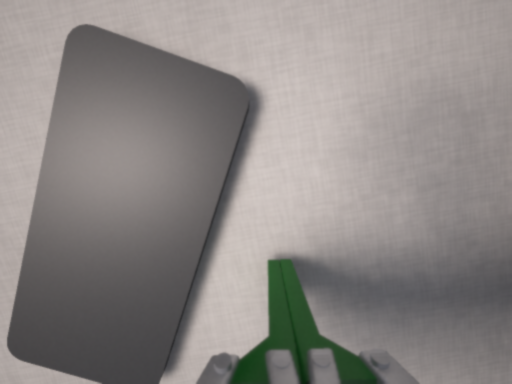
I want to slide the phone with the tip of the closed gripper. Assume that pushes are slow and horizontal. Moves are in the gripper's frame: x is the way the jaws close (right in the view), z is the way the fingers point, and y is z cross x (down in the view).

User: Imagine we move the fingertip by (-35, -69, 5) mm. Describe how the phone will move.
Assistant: It slides, and turns counterclockwise by about 15° (seen from above).

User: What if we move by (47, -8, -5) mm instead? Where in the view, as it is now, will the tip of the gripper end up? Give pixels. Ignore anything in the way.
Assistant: (380, 264)
